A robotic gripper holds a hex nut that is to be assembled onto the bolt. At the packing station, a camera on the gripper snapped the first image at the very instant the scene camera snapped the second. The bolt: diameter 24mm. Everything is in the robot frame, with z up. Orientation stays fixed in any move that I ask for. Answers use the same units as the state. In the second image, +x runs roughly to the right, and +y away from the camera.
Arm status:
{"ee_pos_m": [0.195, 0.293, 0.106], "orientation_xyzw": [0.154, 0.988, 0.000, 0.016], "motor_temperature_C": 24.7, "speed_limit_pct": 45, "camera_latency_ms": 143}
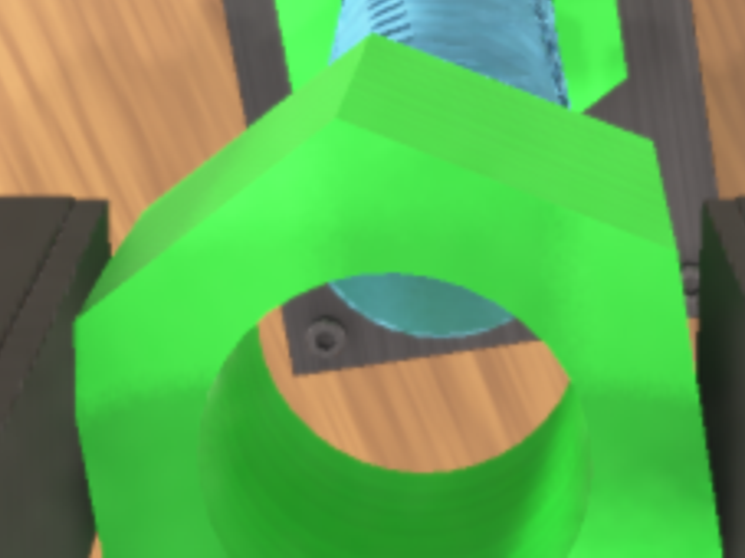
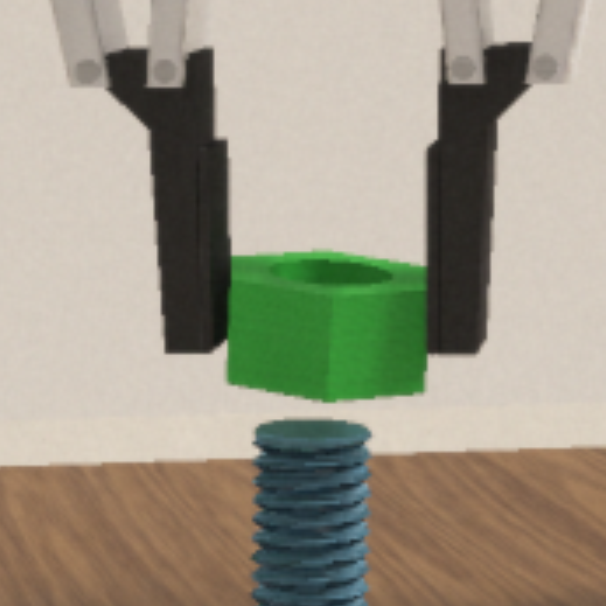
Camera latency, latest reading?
143 ms
